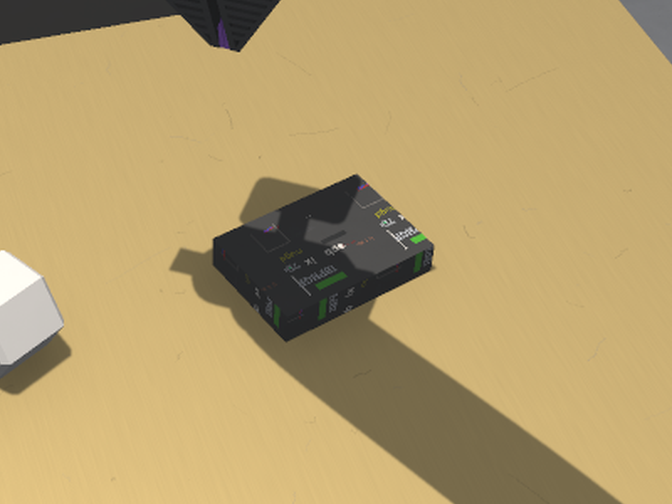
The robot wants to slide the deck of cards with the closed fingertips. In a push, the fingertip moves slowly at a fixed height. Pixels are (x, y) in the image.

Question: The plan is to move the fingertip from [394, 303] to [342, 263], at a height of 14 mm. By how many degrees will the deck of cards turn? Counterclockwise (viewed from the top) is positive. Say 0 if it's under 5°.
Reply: 0
